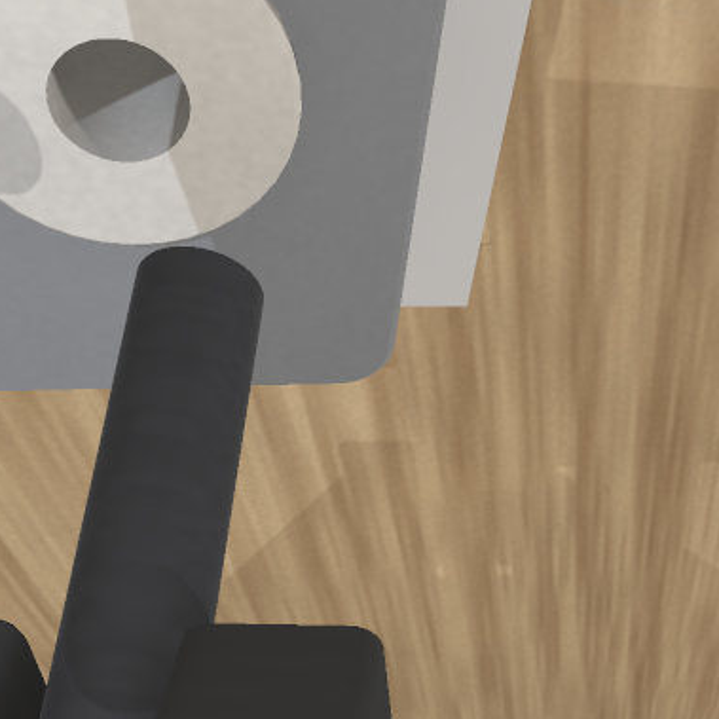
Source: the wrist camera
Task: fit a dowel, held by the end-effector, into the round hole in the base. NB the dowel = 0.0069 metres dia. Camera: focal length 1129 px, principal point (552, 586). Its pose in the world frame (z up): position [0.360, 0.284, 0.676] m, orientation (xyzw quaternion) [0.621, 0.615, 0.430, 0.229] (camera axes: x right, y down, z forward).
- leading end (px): (201, 289)
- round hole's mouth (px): (119, 103)
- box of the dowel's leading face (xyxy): [136, 246, 263, 327]
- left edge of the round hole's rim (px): (46, 101)
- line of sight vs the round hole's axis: 33°
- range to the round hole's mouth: 7.1 cm
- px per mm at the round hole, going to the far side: 16.8
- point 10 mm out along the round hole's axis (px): (129, 220)
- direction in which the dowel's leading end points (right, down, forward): [0.01, -0.90, 0.43]
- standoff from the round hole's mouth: 9 mm
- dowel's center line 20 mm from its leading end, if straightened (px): (239, 578)
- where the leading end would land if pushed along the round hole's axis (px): (188, 192)
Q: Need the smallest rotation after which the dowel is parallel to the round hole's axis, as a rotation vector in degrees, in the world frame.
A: [-14, -9, 0]
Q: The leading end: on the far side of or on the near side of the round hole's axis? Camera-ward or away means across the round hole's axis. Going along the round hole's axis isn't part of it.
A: far side
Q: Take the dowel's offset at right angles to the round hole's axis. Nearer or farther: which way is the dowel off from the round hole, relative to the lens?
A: Farther
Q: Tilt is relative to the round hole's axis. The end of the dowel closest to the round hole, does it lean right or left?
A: It leans right.
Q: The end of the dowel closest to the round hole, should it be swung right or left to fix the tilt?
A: It should be swung left.
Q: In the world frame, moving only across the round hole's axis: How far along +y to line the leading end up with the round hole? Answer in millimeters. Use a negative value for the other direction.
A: -3
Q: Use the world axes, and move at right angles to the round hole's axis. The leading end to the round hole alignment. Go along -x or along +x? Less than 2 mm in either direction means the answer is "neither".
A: -x
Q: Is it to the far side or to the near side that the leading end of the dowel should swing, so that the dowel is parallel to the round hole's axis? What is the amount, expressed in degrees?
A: far side, 10°
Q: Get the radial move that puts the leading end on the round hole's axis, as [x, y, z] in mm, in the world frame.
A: [-6.0, -2.8, 0.0]
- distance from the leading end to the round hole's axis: 7 mm
